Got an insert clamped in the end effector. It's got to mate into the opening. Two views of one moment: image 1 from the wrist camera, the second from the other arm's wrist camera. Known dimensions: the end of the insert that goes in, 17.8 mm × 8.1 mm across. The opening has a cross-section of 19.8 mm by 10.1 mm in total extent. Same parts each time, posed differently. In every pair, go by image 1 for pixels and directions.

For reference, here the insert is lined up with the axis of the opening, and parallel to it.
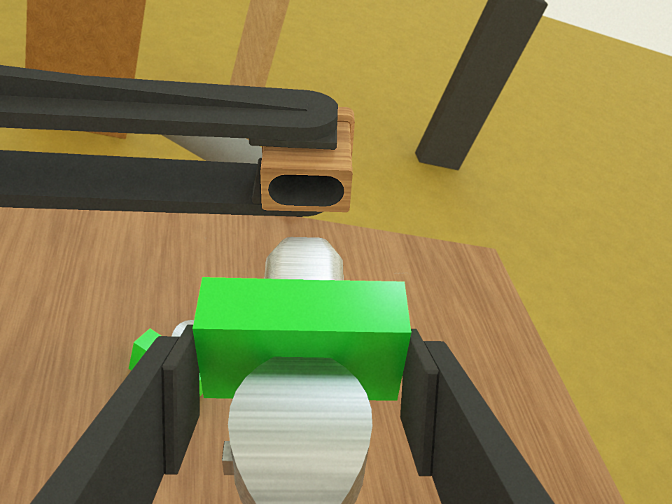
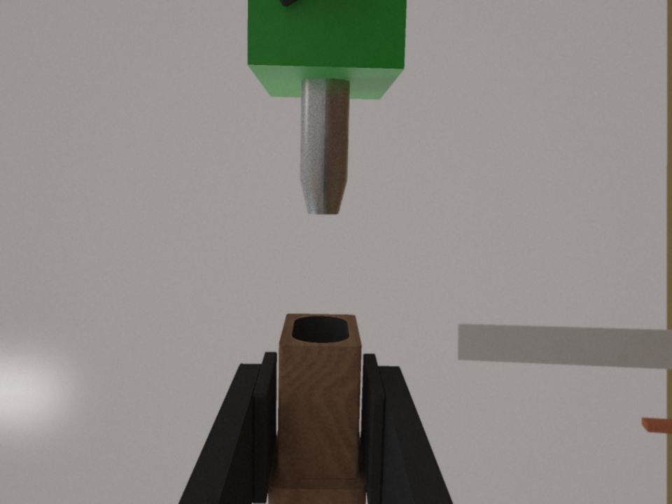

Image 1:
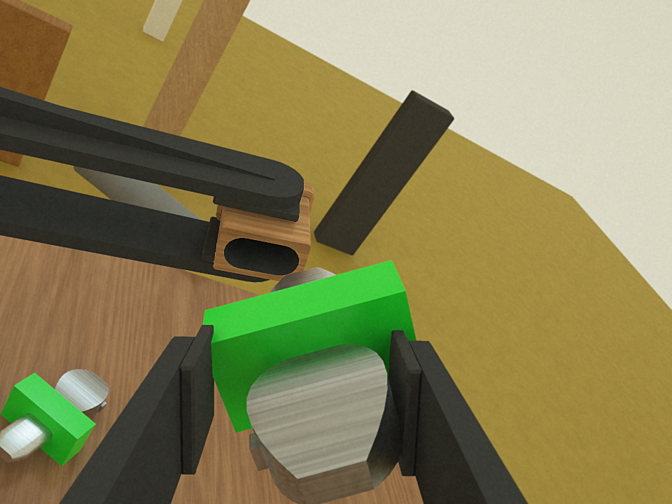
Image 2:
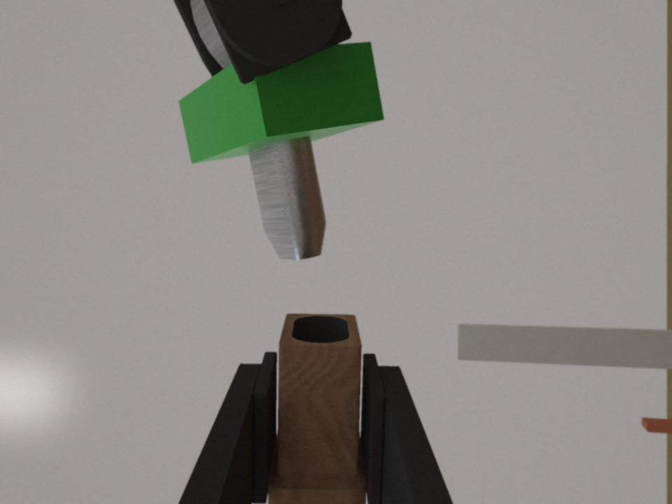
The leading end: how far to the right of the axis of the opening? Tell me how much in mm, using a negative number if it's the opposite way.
11
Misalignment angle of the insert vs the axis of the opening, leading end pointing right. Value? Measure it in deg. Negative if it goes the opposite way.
-3
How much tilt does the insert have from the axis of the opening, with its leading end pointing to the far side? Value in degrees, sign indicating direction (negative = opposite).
11

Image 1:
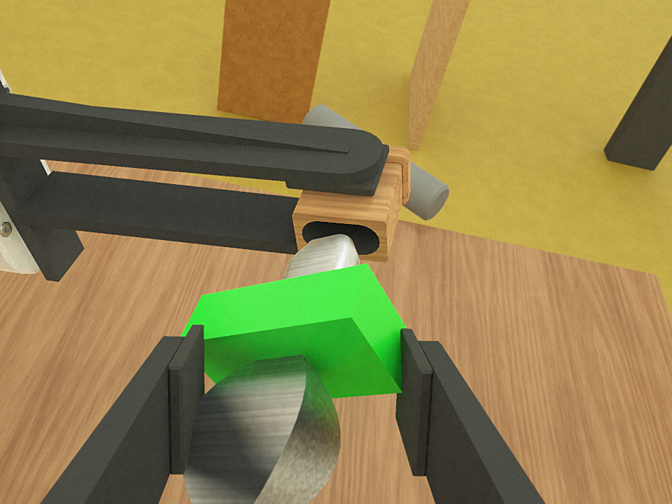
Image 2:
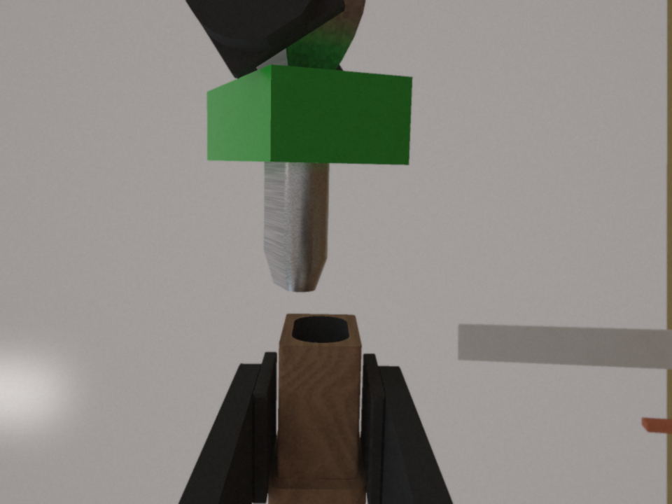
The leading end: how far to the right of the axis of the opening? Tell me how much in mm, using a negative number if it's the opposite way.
-2
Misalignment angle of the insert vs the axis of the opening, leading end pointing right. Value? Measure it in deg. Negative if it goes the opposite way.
0
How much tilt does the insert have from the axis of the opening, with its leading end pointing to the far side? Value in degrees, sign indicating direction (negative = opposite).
0

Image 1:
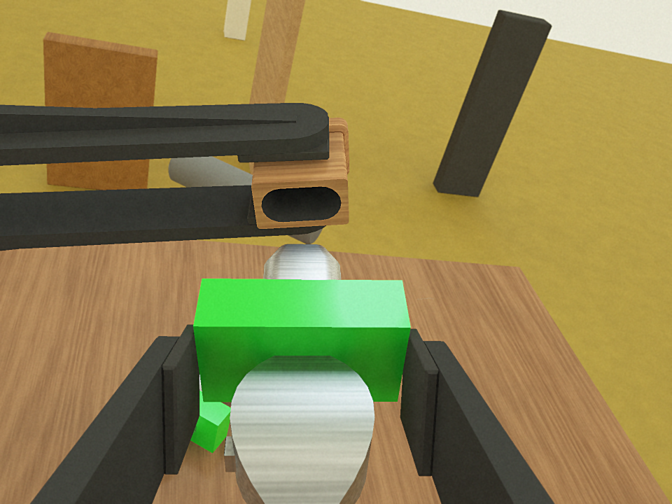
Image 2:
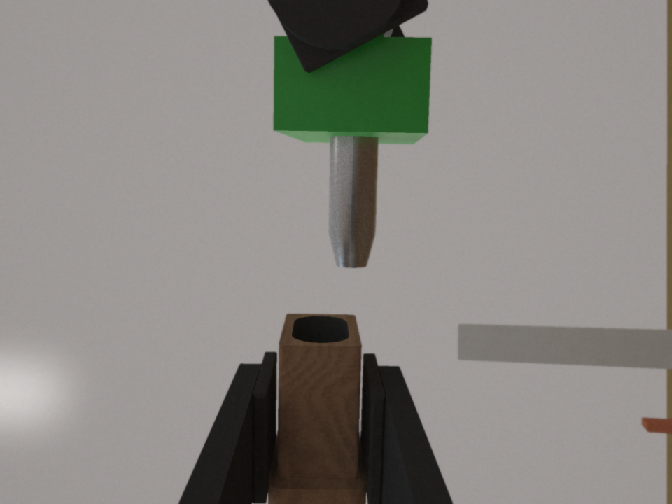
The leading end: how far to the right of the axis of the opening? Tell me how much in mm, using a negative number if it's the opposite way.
0
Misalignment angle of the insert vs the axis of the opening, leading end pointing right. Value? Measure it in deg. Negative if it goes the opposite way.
0
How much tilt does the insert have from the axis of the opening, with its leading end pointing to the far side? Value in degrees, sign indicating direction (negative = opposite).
0

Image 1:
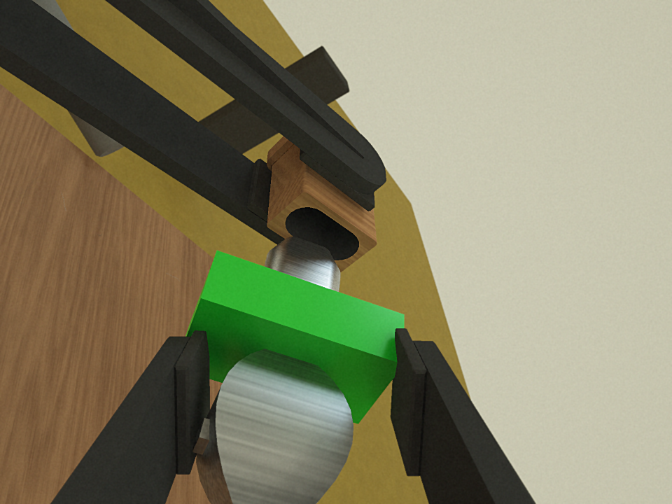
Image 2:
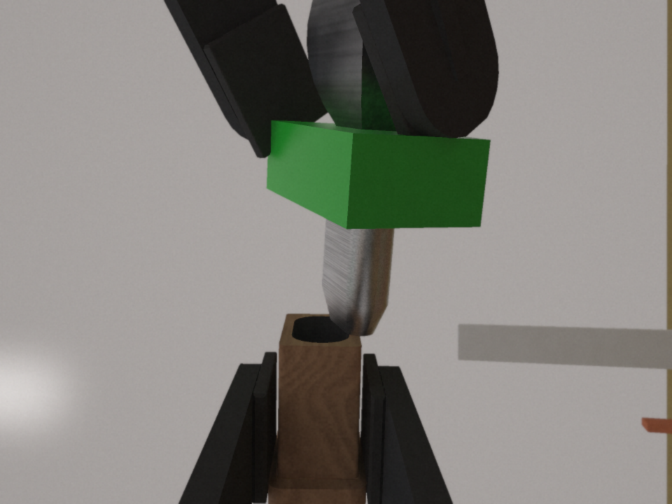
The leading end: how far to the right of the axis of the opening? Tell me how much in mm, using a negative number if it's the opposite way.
-4
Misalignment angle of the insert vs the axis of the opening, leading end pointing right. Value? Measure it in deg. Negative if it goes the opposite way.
6
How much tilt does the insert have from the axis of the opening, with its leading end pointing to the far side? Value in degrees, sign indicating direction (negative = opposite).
2

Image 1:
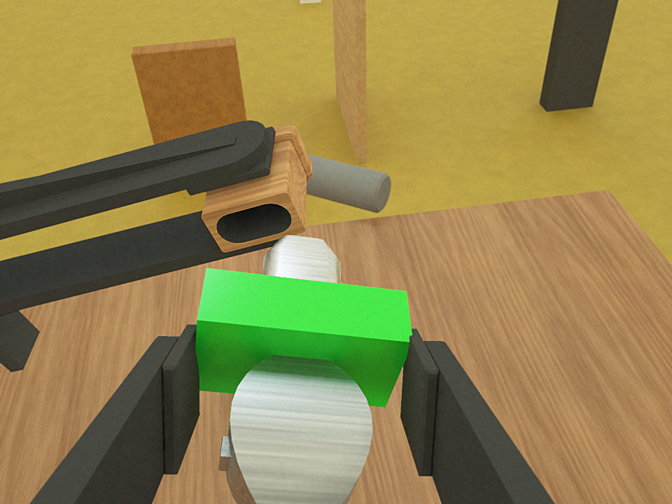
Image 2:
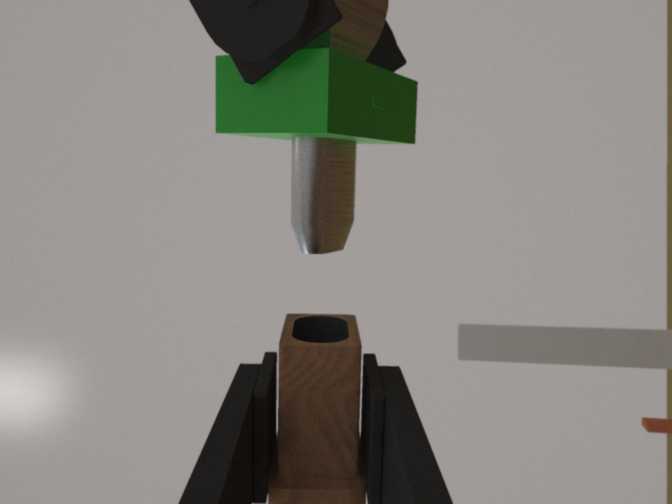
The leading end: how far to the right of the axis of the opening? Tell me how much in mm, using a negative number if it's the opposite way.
12
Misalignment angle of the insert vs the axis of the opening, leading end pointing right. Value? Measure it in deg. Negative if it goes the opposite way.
0
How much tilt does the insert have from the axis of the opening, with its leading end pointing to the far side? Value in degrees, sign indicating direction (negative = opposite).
0
